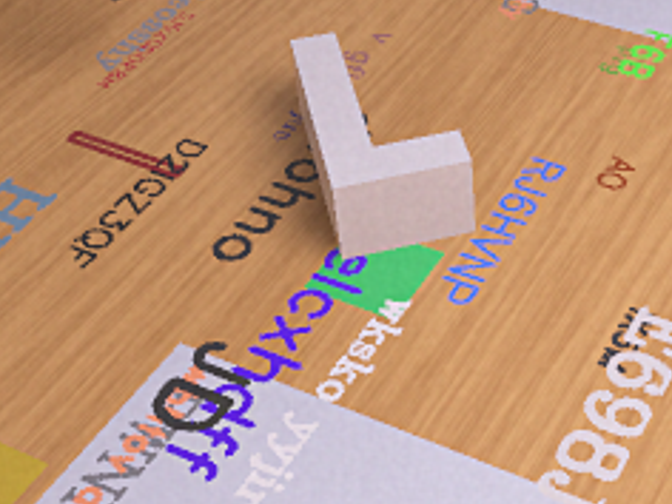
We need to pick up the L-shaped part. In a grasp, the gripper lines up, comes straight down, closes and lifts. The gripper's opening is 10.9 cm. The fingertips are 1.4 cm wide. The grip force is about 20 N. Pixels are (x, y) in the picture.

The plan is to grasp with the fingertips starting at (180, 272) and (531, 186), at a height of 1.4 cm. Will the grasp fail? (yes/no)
yes
